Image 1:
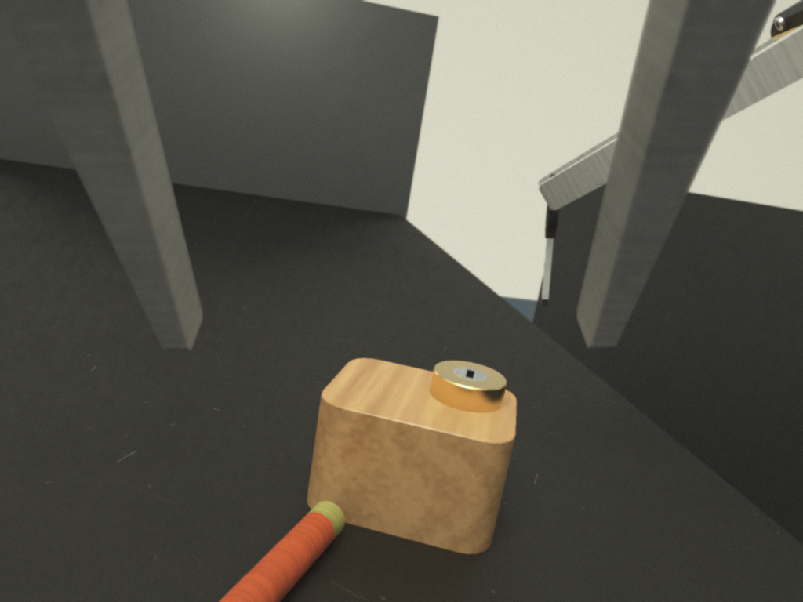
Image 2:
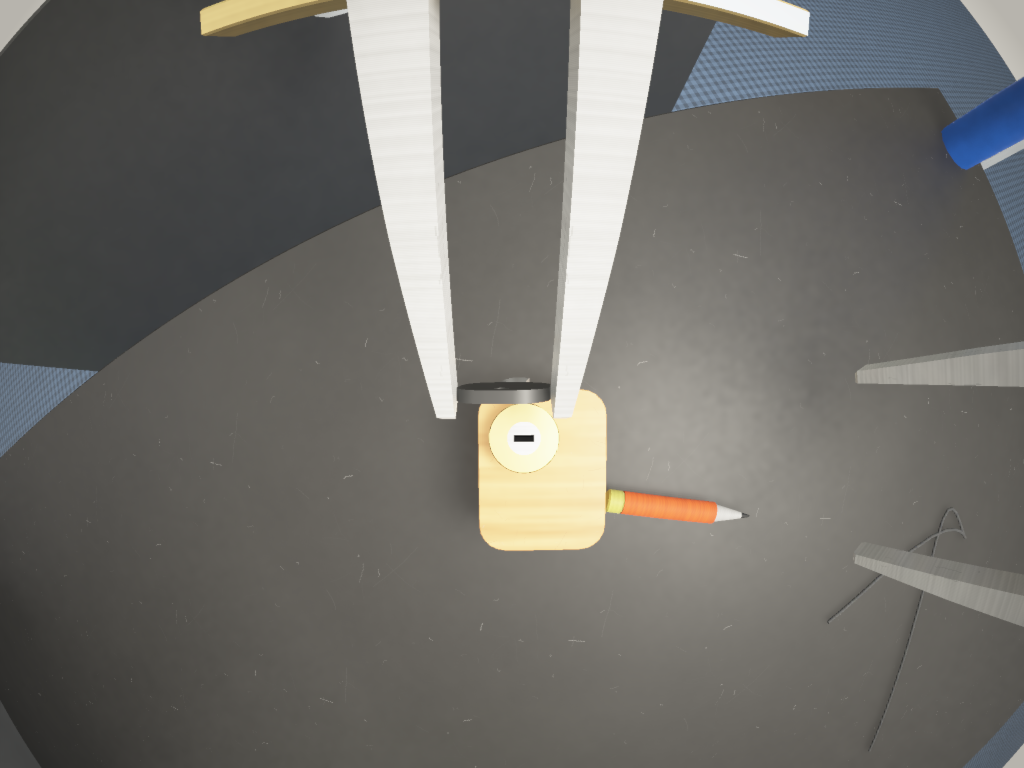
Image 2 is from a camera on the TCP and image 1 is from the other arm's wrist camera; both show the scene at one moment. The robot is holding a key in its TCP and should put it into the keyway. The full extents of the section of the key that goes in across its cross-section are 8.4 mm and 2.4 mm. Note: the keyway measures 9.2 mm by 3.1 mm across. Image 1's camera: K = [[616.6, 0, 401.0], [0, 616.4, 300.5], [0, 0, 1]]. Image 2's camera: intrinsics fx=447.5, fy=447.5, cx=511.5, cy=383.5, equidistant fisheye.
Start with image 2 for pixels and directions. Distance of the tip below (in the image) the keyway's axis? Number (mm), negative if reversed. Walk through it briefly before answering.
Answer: Tip at (518, 380), keyway at (524, 438)
Gap along the axis ≈ 34.0 mm
Pushed straight in, it lands at (518, 384)
Its miss has a component of 53.9 px toward the top of the picture
Scale that way ≈ 2.33 px/mm
Offset = 53.9 / 2.33 = 23.1 mm
Answer: -23.1
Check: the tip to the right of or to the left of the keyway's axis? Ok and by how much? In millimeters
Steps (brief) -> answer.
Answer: Tip at (518, 380), keyway at (524, 438)
Gap along the axis ≈ 34.0 mm
Pushed straight in, it lands at (518, 384)
Its miss has a component of 5.2 px left
Scale that way ≈ 2.33 px/mm
Offset = 5.2 / 2.33 = 2.2 mm
Answer: 2.2 mm left
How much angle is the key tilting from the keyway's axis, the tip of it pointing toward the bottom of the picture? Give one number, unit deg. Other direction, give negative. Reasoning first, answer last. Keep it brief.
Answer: Tip at (518, 380)
50 mm back along its center line: (499, 396)
If it were straight, that would be at (516, 371)
The difference has a component of 25.7 px toward the bottom of the picture
At about 4.12 px/mm, that's 25.7 / 4.12 = 6.2 mm
Its back end leans asin(6.2 / 50) = 7° that way, so its tip points toward the top of the picture
Answer: -7
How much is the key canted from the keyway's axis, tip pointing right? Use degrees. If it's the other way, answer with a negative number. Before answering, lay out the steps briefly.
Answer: Tip at (518, 380)
50 mm back along its center line: (499, 396)
If it were straight, that would be at (516, 371)
The difference has a component of 17.2 px left
At about 4.12 px/mm, that's 17.2 / 4.12 = 4.2 mm
Its back end leans asin(4.2 / 50) = 5° that way, so its tip points right
Answer: 5
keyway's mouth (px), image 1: (470, 374)
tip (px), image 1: (544, 305)
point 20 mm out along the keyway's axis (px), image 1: (479, 328)
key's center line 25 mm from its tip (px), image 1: (549, 242)
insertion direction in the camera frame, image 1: [-0.16, 0.96, 0.24]
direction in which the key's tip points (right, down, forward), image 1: [-0.05, 0.99, 0.14]
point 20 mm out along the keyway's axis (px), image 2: (524, 442)
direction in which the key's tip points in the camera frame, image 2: [0.11, -0.09, 0.99]
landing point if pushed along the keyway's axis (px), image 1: (526, 384)
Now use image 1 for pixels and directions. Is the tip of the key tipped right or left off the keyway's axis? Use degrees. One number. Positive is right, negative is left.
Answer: 7
